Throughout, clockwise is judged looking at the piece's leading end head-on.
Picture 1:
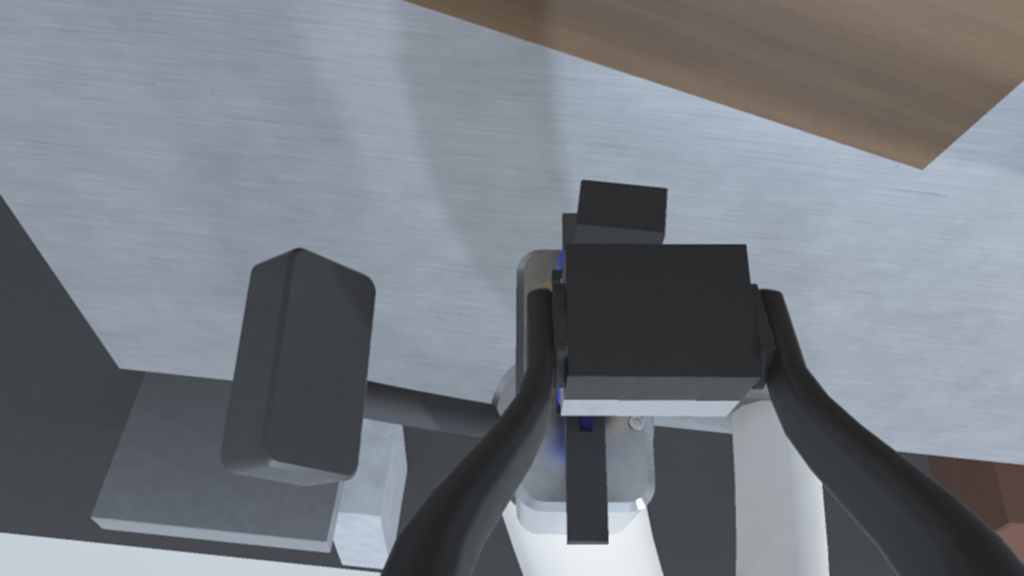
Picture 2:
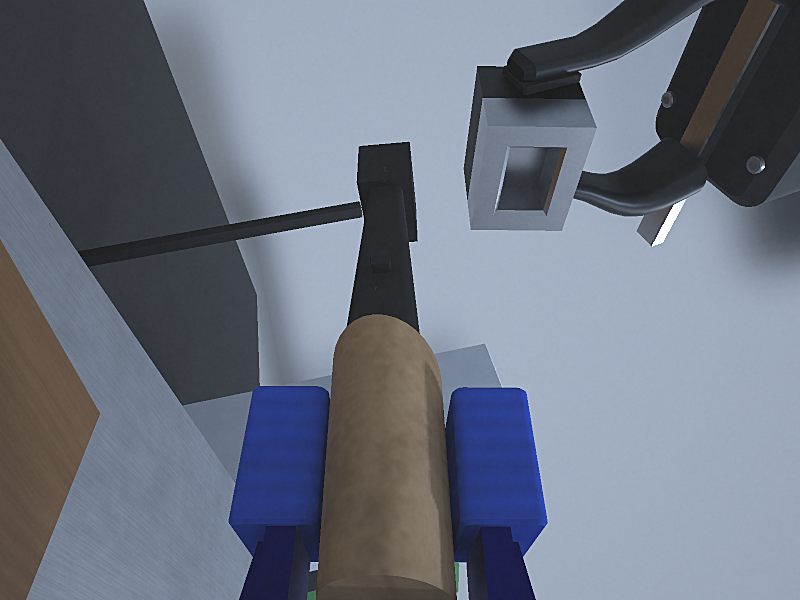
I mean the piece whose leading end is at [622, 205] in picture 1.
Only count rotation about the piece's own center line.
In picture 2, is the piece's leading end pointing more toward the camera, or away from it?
away

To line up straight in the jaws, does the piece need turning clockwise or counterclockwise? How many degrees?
counterclockwise, 6.6°
